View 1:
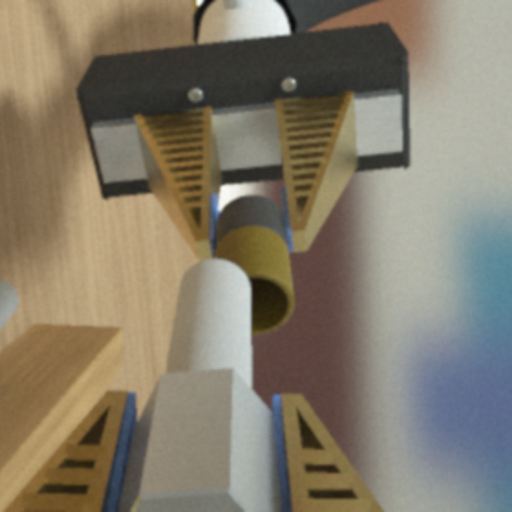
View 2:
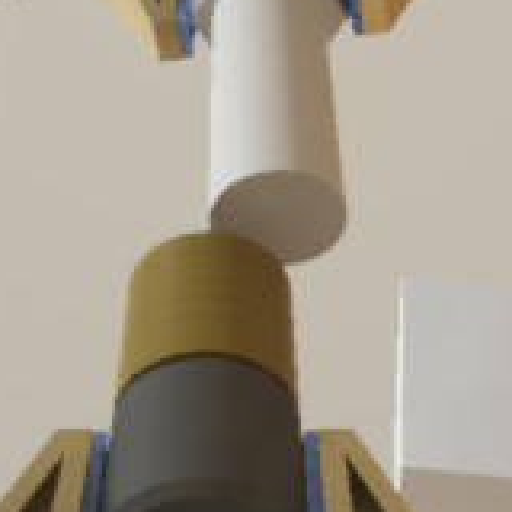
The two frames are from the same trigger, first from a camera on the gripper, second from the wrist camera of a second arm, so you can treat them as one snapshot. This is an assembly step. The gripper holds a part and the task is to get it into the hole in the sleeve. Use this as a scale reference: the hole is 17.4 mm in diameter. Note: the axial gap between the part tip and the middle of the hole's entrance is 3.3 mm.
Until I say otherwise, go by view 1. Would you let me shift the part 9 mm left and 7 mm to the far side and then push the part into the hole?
No. That move goes the wrong way. Swing the part's rear end 8° to the far side, pivoting on its leading end. Move the part 9 mm right and 7 mm to the far side. Then push it straight in.
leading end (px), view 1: (214, 290)
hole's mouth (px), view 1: (253, 304)
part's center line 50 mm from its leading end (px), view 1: (200, 472)
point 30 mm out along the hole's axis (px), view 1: (257, 411)
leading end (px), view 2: (278, 219)
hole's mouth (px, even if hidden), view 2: (209, 294)
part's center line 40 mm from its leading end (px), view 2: (268, 15)
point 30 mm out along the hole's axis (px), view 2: (214, 143)
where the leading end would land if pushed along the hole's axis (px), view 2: (279, 238)
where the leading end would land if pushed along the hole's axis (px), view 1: (215, 280)
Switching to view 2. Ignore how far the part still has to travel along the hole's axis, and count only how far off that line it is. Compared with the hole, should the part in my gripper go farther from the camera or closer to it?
It should go farther from the camera.
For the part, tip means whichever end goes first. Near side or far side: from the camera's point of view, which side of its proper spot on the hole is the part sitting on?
Near side
